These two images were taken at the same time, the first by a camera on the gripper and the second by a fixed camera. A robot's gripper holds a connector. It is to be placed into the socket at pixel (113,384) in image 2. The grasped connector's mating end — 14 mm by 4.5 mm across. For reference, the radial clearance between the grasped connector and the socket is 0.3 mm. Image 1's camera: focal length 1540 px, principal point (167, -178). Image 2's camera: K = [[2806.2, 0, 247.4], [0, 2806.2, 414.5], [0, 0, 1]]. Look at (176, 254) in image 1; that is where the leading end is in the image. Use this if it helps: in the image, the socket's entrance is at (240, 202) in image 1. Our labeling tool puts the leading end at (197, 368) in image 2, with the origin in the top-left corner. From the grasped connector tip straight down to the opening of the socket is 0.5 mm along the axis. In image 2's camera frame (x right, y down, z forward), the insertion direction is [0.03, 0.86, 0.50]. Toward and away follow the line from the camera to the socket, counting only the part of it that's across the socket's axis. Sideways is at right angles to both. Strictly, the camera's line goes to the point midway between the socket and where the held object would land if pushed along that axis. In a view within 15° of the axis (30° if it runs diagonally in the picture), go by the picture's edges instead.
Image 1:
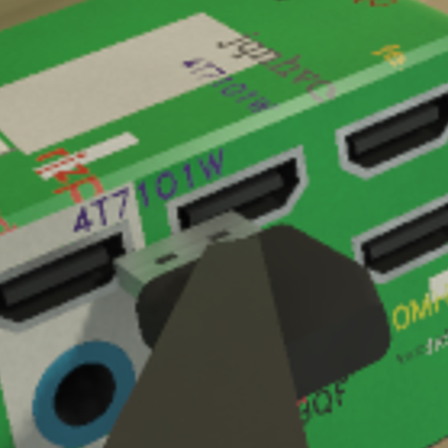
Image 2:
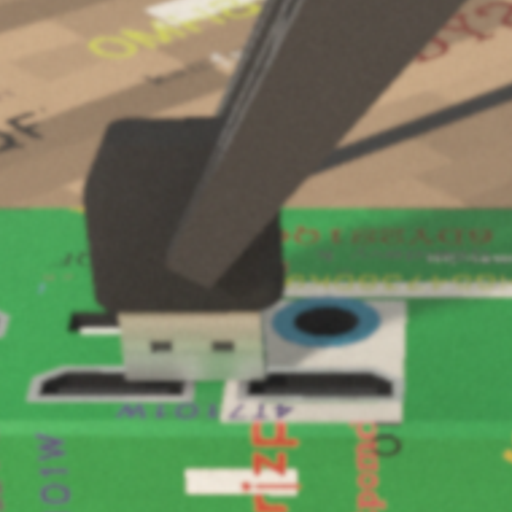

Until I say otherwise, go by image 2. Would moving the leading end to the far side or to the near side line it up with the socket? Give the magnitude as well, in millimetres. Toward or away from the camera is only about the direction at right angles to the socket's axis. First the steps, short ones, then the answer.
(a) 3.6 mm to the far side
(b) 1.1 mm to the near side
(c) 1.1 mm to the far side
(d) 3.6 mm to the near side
Image 2: leading end at (197, 368), socket at (113, 384)
Image 1: leading end at (176, 254), socket at (240, 202)
Let g be the gap along the axis, d the offset away from image 2's camera, and s the offset to the right in image 2
s ≈ 8.6 mm
In image 2 it looks 1.0 mm out along the axis: 0.87 g + 0.49 d - 0.01 s = 1.0
In image 1 it looks 8.0 mm across the axis (down is positive): 0.49 d + 0.87 s = 8.0
Solving: g = 0.7 mm, d = 1.1 mm
=> b
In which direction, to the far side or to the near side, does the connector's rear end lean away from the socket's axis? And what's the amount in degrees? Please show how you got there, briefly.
If it were straight, the connector would be seen about 61° from end-on
It's seen about 56° from end-on
Its rear end leans 61 - 56 = 5° to the near side, so its leading end points to the far side
=> 5° to the near side
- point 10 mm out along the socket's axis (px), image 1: (291, 241)
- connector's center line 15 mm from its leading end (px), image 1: (252, 305)
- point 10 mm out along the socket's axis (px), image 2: (107, 295)
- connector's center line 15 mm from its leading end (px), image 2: (185, 242)
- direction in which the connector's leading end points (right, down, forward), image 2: [0.07, 0.81, 0.58]
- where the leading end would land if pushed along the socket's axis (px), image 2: (198, 373)
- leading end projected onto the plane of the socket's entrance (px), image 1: (174, 252)
